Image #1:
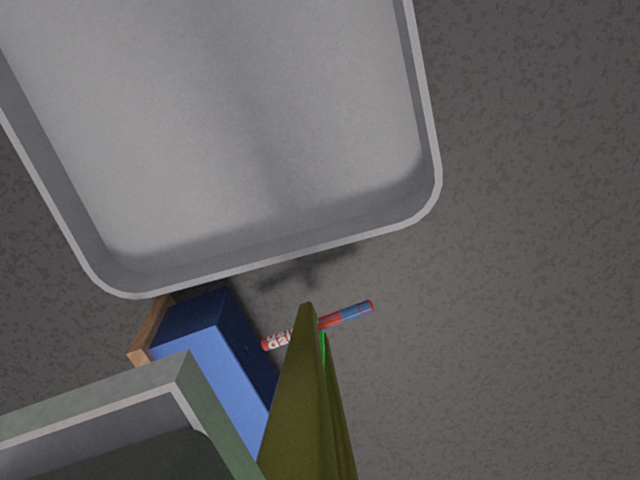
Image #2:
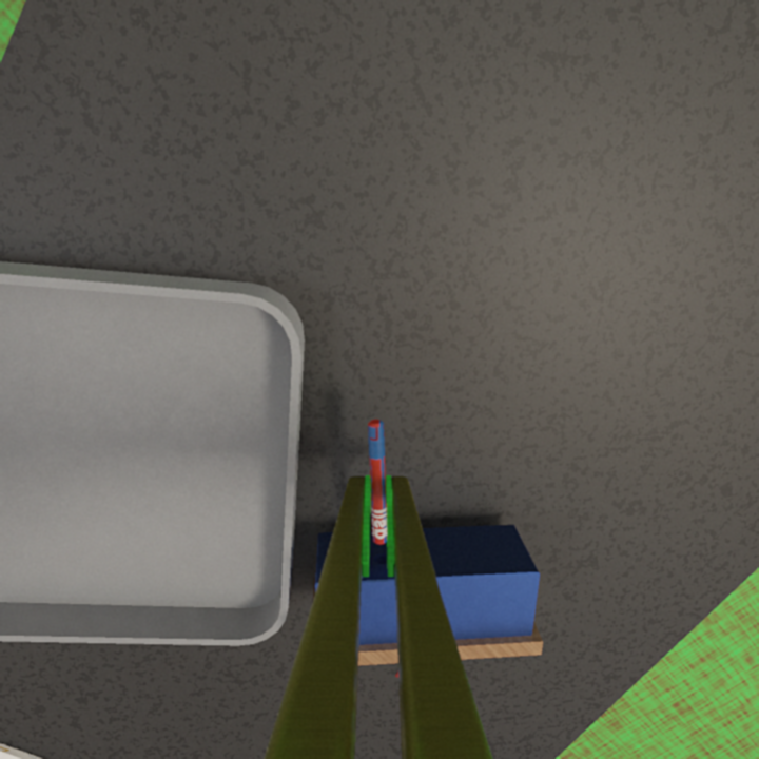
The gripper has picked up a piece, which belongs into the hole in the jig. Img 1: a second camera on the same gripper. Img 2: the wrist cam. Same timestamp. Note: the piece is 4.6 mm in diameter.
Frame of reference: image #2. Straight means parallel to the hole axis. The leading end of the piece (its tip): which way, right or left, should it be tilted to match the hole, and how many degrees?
Left, 2°
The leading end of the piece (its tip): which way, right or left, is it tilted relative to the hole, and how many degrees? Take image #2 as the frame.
Right, 2°
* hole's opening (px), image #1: [247, 353]
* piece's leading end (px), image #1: [262, 345]
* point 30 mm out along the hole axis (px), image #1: [323, 326]
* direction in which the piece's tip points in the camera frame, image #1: [-0.91, 0.37, 0.17]
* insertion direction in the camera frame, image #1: [-0.93, 0.35, 0.13]
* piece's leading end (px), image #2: [380, 540]
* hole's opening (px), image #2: [381, 558]
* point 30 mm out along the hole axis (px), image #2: [382, 478]
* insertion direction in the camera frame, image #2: [0.00, 0.94, 0.35]
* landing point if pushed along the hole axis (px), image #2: [380, 557]
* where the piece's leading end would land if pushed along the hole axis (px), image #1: [246, 351]
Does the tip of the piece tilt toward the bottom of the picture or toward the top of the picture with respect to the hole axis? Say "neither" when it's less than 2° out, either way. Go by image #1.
neither
